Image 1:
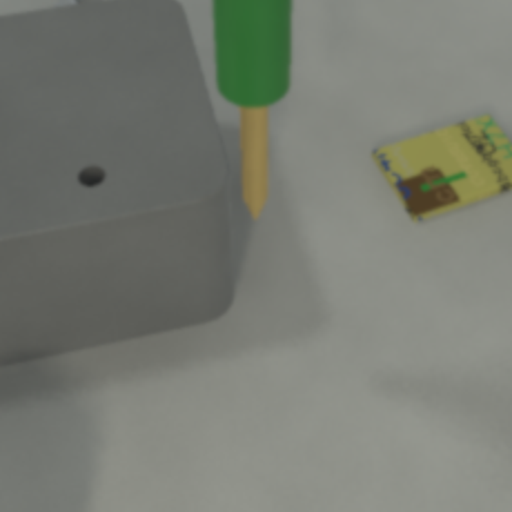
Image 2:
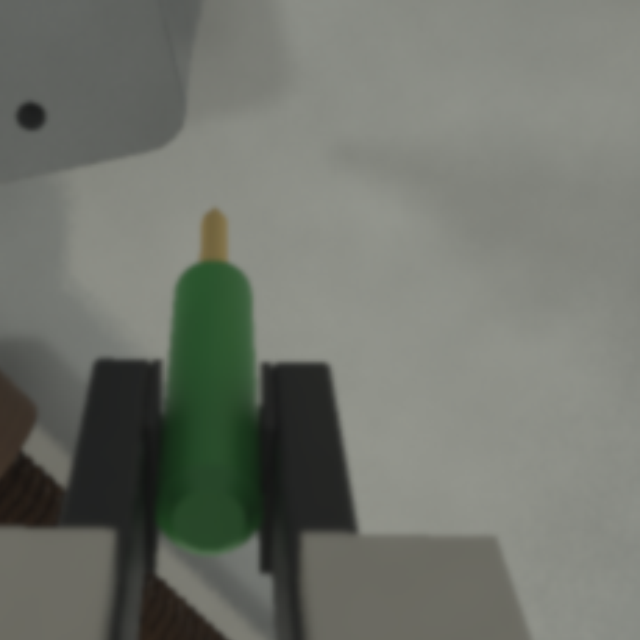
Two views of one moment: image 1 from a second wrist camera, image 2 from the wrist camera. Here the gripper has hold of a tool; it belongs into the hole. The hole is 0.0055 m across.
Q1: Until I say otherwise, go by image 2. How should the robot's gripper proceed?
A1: Move the tool 35.8 mm to the left and 7.5 mm toward the viewer. Then push it straight in.
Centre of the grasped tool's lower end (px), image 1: (255, 218)
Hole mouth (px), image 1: (91, 176)
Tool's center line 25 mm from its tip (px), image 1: (254, 127)
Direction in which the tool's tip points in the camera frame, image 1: [0.00, 0.71, 0.71]
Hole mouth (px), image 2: (31, 116)
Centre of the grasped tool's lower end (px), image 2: (214, 208)
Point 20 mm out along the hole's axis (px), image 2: (13, 153)
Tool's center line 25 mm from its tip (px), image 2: (213, 266)
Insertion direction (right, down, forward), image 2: [0.00, -0.34, 0.94]
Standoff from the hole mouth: 5.5 mm
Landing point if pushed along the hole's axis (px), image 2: (215, 197)
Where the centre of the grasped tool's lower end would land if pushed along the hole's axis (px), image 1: (255, 236)
